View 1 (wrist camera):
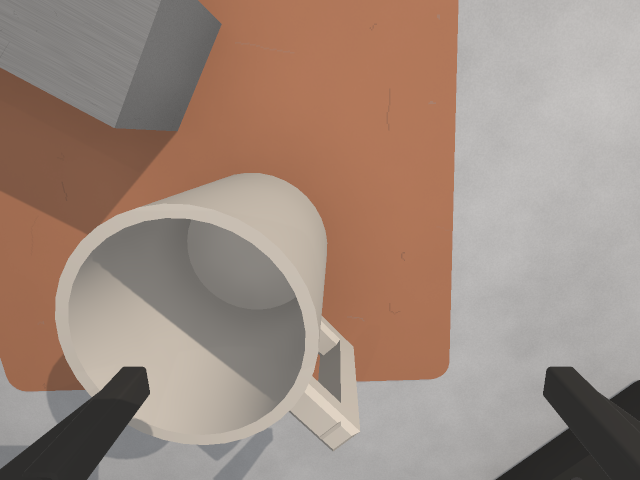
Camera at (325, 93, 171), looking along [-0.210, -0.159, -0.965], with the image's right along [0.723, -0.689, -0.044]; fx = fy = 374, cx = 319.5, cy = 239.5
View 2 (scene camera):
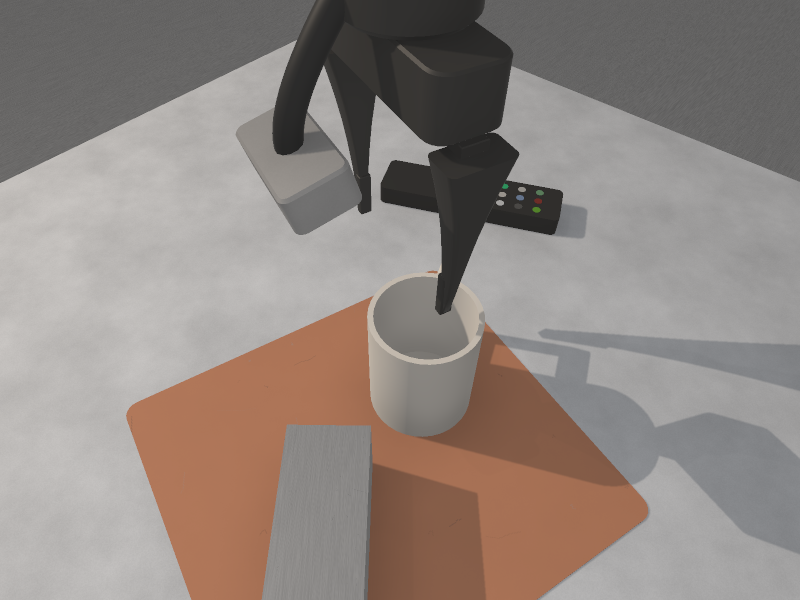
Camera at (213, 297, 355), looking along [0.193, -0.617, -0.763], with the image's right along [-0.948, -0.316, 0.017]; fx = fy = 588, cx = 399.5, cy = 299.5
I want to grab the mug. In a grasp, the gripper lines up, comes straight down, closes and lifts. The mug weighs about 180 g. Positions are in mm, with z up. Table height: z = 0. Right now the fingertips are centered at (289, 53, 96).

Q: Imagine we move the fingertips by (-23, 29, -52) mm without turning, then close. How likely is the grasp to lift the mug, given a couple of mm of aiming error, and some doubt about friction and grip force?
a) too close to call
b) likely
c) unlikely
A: b

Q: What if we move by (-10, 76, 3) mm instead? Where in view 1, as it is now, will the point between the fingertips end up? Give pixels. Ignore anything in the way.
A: (38, 168)

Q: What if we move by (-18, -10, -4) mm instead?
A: (315, 436)

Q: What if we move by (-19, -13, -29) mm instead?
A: (324, 382)

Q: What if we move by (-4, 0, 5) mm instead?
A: (326, 405)
